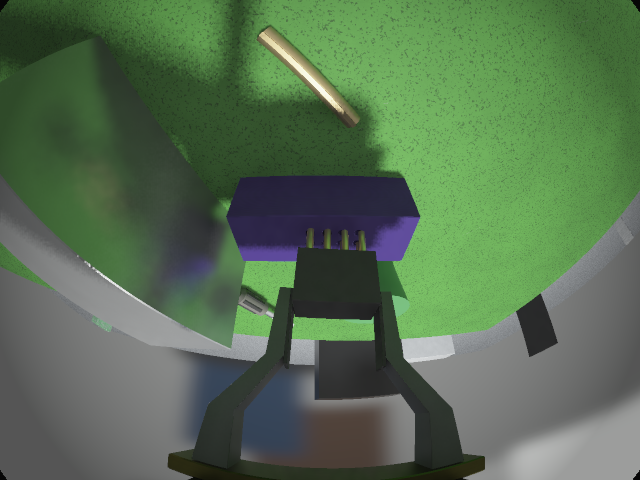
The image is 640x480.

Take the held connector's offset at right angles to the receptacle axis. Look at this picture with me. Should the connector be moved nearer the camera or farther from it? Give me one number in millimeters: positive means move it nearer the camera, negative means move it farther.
-4.3 mm
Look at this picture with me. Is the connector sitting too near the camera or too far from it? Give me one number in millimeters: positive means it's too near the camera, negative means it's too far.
+4.3 mm
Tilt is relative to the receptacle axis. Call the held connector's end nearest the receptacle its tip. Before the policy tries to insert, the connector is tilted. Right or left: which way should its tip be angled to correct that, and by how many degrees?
Left, 3 degrees
